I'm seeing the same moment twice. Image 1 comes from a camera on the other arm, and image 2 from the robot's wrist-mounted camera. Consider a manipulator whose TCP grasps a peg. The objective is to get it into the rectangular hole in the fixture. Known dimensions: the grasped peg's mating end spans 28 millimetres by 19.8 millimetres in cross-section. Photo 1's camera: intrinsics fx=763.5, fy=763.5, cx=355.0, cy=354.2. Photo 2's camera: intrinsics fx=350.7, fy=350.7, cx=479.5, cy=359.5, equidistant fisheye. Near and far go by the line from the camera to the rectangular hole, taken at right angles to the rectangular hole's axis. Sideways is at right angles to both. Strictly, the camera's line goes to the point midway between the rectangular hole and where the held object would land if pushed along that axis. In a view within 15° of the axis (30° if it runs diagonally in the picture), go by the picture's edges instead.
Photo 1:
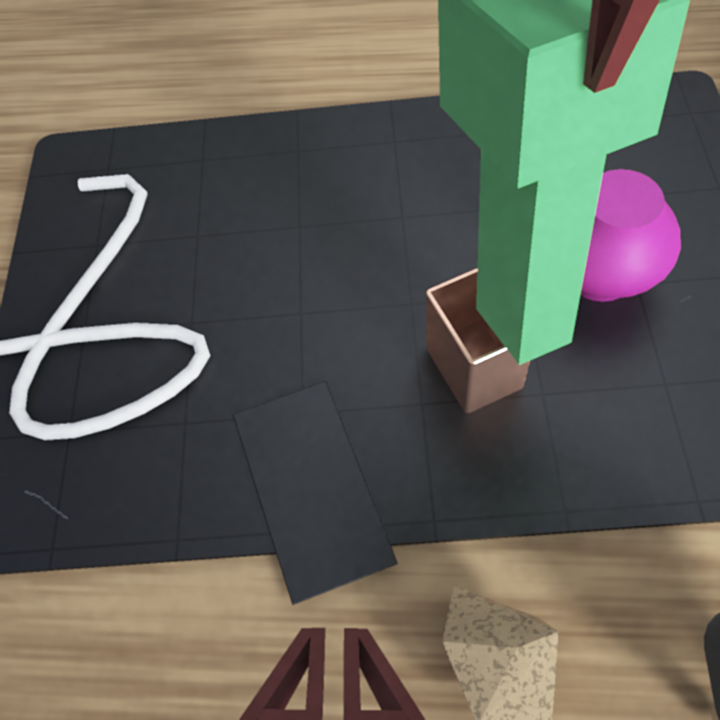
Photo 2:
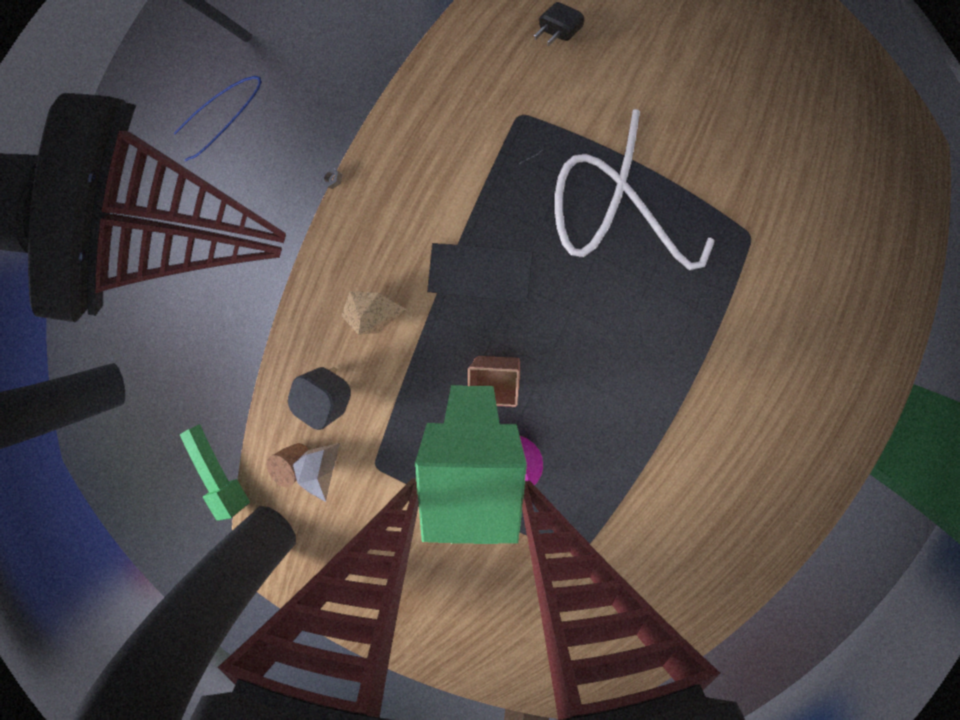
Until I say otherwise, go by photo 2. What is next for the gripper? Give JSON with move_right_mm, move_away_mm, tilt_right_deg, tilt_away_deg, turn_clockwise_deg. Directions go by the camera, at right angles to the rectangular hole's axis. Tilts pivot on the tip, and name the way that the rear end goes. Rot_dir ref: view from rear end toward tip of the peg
{"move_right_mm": 9.6, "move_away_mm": -12.6, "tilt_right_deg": -9, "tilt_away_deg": 1, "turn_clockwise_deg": 0}
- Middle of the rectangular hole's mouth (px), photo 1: (480, 311)
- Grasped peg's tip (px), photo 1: (522, 325)
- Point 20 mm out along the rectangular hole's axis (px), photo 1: (483, 278)
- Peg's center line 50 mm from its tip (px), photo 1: (534, 213)
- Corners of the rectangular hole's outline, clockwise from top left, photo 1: (429, 291), (487, 266), (532, 332), (472, 360)
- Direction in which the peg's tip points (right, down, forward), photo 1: [0.10, 0.62, 0.78]
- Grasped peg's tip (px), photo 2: (472, 399)
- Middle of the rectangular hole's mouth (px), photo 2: (492, 387)
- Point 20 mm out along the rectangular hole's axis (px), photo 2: (489, 396)
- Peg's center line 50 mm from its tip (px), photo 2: (471, 432)
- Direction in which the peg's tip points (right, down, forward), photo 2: [-0.02, -0.25, 0.97]
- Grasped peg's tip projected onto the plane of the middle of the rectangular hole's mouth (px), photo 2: (472, 398)
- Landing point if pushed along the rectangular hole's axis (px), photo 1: (521, 331)
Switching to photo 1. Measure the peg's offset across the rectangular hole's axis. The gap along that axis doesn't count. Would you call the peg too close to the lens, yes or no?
Yes
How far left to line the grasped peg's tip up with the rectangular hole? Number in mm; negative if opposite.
14.9
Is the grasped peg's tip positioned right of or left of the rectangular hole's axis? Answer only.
Right
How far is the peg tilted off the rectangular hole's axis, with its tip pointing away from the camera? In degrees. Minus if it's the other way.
-8
